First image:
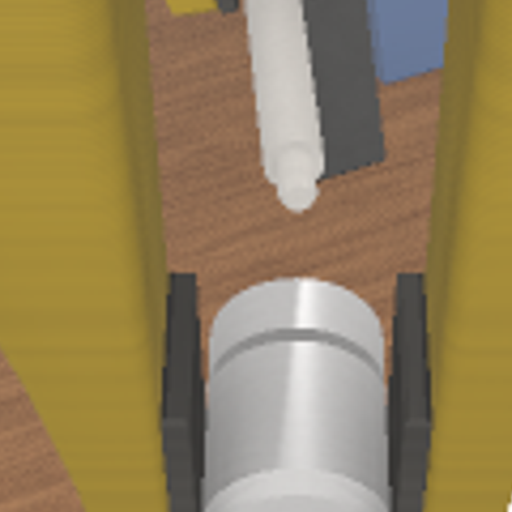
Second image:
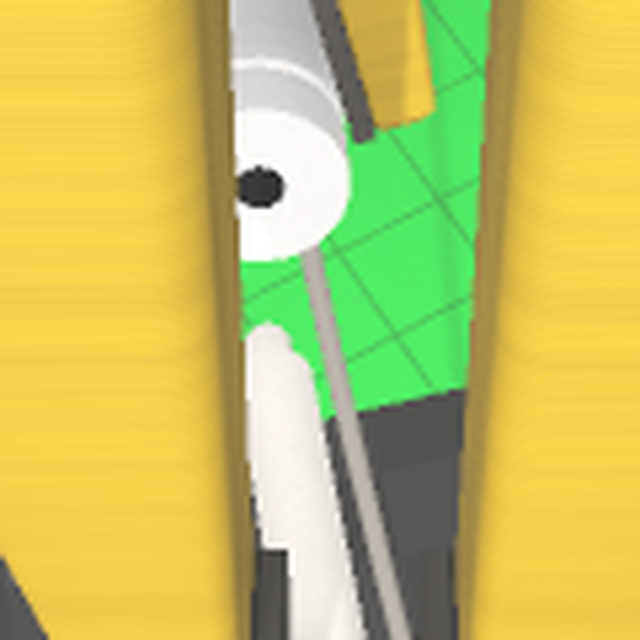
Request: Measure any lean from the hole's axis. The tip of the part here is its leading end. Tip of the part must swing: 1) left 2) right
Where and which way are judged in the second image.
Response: 2
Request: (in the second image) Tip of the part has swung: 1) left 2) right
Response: 1
